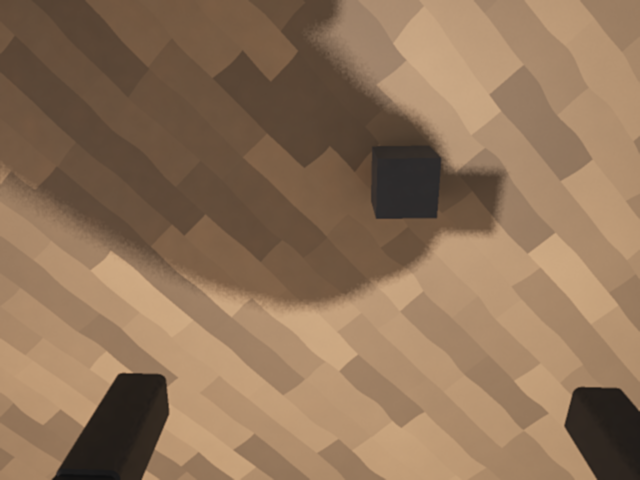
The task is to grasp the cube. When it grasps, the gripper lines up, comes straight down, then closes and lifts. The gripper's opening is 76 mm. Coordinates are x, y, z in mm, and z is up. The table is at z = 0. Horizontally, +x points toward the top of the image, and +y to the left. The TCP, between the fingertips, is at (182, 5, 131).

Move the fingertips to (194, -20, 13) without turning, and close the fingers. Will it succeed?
Yes

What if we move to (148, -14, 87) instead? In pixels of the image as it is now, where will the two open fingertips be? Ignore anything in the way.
(286, 391) and (542, 399)

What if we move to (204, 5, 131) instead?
(154, 291) and (590, 304)

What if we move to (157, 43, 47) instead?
(138, 299) and (346, 305)

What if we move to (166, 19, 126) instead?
(116, 438) and (474, 449)
